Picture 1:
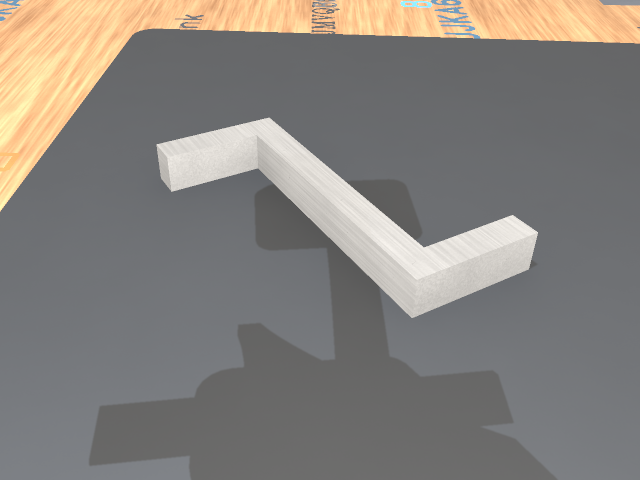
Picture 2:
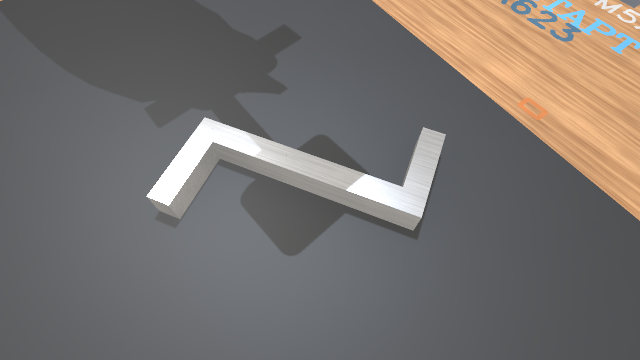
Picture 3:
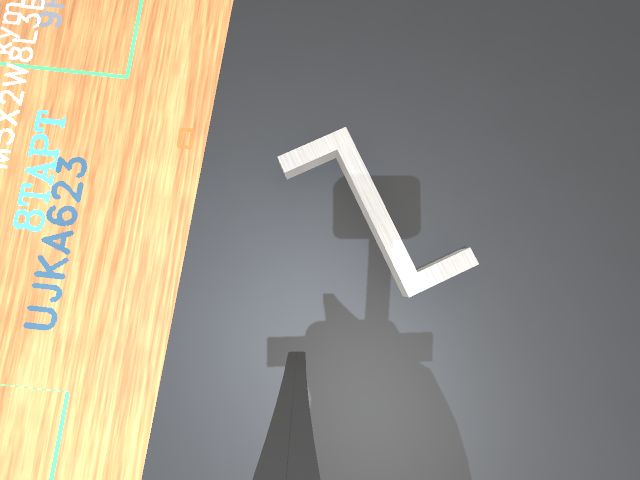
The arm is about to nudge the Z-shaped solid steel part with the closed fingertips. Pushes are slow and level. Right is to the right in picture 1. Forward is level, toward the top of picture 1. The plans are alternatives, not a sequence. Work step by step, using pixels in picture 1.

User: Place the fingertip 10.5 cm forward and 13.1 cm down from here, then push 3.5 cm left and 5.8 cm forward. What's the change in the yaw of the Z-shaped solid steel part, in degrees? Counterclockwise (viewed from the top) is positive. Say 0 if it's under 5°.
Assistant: Center of mass: [329, 202]
Path: [228, 188] to [177, 132]
Looking along the push, its line passes 4.0 cm left of the center of mass.
Pushing on the left turns it clockwise.
Answer: -9

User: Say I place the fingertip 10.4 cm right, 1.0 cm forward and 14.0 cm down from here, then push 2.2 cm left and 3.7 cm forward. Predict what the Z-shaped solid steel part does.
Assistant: Center of mass: [329, 202]
Path: [470, 339] to [404, 278]
Looking along the push, its line passes 0.1 cm right of the center of mass.
That leaves almost no lever to turn it.
Answer: It slides along with almost no turn.

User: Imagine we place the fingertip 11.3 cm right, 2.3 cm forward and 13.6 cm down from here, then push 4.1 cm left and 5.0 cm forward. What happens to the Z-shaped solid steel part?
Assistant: Center of mass: [329, 202]
Path: [487, 308] to [377, 234]
The line of the push goes through the center of mass.
That leaves almost no lever to turn it.
Answer: It slides along with almost no turn.

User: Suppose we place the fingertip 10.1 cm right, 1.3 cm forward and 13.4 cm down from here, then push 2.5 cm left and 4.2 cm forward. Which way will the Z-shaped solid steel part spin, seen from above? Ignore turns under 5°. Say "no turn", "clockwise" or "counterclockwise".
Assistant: Center of mass: [329, 202]
Path: [462, 323] to [388, 256]
Looking along the push, its line passes 0.1 cm left of the center of mass.
That leaves almost no lever to turn it.
Answer: no turn

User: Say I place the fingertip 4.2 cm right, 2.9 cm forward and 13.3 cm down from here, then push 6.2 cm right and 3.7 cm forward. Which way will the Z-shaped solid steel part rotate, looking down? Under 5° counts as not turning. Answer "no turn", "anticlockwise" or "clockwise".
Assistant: Center of mass: [329, 202]
Path: [311, 291] to [450, 240]
Looking along the push, its line passes 5.7 cm right of the center of mass.
Pushing on the right turns it counterclockwise.
Answer: anticlockwise

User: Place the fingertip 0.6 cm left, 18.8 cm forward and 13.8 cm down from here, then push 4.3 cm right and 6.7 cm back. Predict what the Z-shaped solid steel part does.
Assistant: Center of mass: [329, 202]
Path: [234, 125] to [303, 184]
The line of the push goes through the center of mass.
That leaves almost no lever to turn it.
Answer: It slides along with almost no turn.
